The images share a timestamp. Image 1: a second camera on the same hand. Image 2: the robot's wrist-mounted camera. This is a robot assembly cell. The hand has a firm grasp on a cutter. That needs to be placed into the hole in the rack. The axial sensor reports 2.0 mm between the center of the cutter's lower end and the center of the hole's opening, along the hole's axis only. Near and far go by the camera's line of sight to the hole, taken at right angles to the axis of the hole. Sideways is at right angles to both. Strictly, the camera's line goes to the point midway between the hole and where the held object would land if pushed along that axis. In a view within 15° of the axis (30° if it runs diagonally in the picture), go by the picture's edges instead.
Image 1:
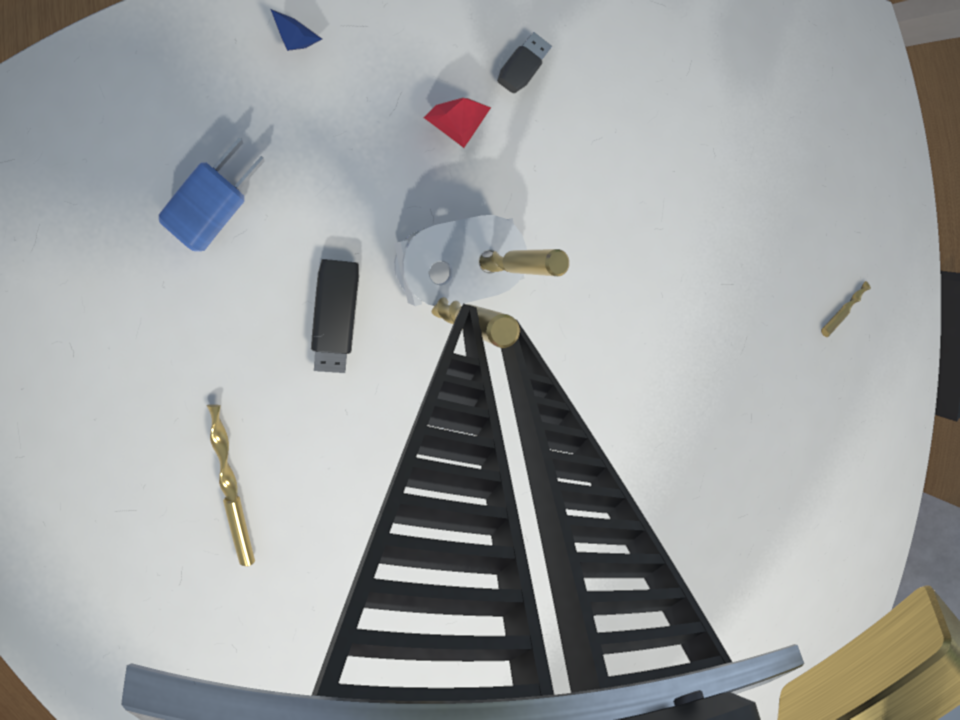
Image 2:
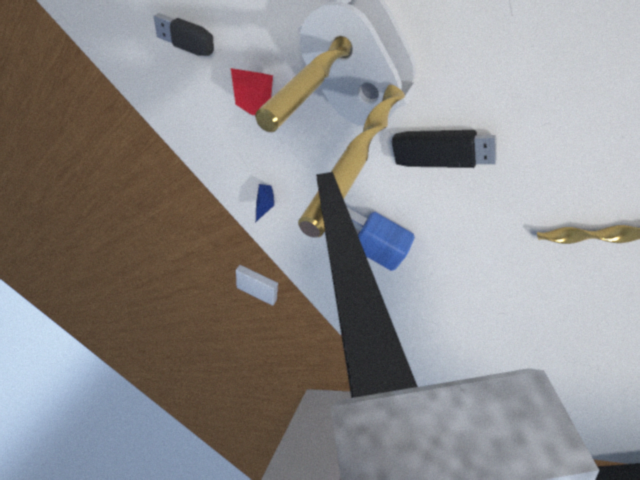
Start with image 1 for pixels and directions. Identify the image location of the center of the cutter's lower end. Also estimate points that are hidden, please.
[439, 306]
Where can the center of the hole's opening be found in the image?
[440, 272]
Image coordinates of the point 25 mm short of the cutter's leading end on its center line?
[453, 312]
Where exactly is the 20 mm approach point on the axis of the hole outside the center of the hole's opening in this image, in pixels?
[454, 274]
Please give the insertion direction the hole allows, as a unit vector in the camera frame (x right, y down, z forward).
[-0.32, -0.19, 0.93]
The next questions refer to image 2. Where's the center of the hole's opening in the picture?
[368, 93]
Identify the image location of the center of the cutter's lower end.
[396, 91]
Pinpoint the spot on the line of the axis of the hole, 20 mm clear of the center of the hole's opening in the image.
[350, 116]
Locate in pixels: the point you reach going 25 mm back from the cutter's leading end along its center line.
[375, 124]
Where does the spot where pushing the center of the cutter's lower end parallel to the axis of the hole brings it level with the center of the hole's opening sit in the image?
[398, 89]
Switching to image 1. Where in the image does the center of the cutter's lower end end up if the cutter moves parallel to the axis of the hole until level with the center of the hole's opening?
[438, 306]
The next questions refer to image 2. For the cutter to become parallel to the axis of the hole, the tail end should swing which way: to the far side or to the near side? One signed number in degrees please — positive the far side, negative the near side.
-3
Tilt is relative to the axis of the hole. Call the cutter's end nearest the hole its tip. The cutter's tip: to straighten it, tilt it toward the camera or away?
Away, by 3°.
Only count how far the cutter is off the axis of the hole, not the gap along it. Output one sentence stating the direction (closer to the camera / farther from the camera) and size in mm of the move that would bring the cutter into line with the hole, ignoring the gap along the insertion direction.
Move it 10 mm farther from the camera.
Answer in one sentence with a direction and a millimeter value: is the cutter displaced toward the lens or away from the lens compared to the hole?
It is displaced 10 mm toward the lens.
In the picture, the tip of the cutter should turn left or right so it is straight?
right
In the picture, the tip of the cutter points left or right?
left
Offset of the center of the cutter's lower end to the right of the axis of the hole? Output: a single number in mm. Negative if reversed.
9
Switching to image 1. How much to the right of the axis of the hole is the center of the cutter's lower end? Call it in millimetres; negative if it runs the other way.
-1
